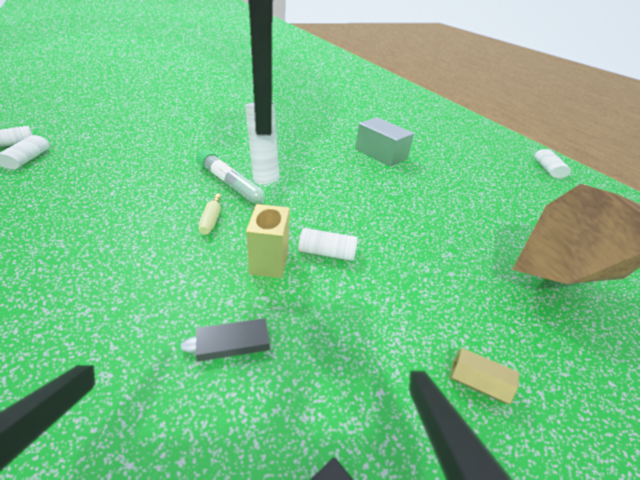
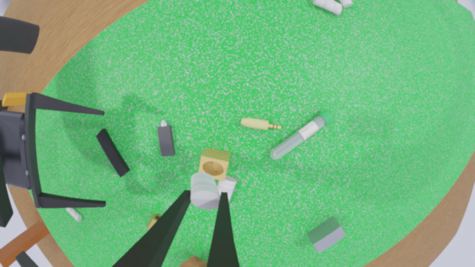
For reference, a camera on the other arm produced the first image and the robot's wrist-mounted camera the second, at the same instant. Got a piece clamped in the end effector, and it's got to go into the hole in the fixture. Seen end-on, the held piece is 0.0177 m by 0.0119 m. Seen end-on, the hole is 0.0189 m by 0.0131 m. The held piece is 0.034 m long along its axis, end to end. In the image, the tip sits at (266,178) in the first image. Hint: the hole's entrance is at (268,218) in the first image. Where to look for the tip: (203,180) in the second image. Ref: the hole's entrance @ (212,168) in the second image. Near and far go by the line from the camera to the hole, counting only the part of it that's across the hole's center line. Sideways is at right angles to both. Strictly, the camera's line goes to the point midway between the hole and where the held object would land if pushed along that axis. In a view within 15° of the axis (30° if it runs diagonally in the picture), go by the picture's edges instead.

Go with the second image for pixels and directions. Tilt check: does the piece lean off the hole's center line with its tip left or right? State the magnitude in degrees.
11° left
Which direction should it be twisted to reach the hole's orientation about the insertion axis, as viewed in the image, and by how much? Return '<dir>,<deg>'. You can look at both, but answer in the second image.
counterclockwise,4
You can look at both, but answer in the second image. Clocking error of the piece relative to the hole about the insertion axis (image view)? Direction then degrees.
CW 4 deg
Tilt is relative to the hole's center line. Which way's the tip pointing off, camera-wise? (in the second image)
Away from the camera.
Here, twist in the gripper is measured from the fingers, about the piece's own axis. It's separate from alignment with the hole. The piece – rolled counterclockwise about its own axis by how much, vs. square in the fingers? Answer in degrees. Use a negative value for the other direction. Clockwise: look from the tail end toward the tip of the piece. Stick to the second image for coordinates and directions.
-15
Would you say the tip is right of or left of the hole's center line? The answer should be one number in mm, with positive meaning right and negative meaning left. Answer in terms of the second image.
-3.7
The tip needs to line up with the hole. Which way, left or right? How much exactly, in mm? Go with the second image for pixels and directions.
3.7 mm right
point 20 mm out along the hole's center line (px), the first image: (268,186)
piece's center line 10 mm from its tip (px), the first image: (264,157)
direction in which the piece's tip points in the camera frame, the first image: [0.02, 0.89, 0.45]
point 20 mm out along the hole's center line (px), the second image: (209,177)
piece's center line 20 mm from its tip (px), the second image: (204,190)
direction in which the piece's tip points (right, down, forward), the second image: [-0.24, -0.08, 0.97]
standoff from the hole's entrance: 26.4 mm
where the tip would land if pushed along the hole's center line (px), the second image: (208,167)
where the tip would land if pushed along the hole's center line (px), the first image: (267,222)
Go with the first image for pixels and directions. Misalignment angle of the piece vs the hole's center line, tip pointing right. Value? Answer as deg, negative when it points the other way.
+4
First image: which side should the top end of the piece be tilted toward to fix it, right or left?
right
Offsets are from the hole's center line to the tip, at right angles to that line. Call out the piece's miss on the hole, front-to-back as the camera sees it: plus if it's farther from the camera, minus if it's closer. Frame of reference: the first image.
-3.6 mm
